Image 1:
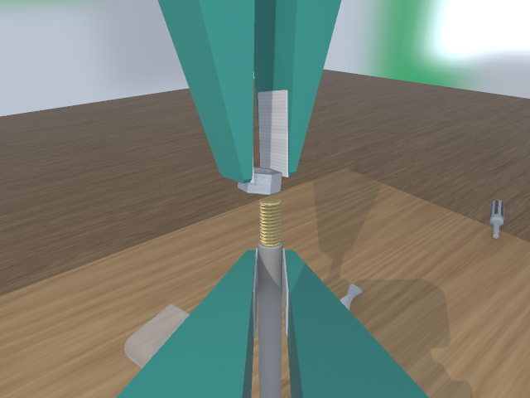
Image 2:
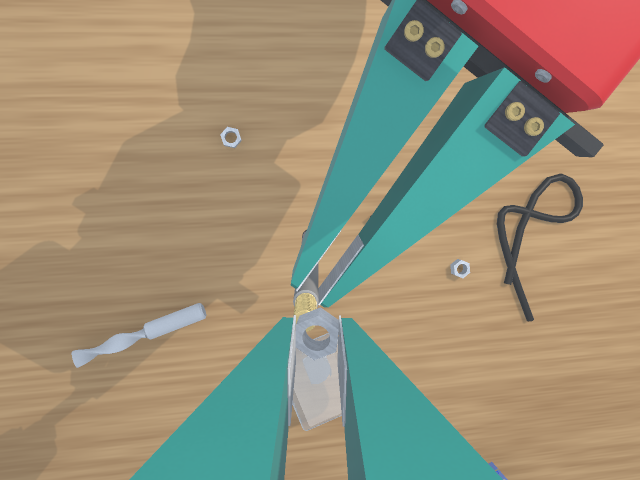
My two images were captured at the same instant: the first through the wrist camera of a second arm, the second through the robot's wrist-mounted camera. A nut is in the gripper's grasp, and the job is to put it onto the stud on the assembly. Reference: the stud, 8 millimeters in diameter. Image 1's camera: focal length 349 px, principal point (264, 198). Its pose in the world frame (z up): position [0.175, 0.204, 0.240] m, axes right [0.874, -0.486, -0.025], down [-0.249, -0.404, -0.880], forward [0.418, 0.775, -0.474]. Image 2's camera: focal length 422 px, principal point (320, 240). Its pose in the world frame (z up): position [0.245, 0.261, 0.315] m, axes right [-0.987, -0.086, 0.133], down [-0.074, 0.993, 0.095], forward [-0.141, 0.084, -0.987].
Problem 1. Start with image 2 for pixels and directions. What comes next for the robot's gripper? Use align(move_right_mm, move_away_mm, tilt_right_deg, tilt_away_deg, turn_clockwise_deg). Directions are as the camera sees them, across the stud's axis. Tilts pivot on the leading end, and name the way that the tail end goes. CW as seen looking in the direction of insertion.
align(-4.6, -0.2, 6, 1, 0)
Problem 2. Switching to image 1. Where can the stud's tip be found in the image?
(270, 200)
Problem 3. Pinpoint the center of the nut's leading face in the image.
(258, 189)
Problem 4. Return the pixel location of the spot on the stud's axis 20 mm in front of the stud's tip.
(270, 144)
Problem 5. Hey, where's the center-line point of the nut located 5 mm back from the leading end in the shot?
(260, 175)
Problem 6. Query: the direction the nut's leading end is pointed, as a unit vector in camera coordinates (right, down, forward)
[-0.09, 0.96, 0.25]
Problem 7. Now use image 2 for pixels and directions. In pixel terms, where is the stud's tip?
(304, 321)
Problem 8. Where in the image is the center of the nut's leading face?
(318, 328)
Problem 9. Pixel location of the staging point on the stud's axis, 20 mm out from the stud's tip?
(302, 351)
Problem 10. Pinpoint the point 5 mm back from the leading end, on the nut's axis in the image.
(316, 335)
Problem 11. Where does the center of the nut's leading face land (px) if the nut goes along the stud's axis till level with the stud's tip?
(318, 322)
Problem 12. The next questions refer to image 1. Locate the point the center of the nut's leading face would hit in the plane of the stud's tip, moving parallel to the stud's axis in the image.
(259, 202)
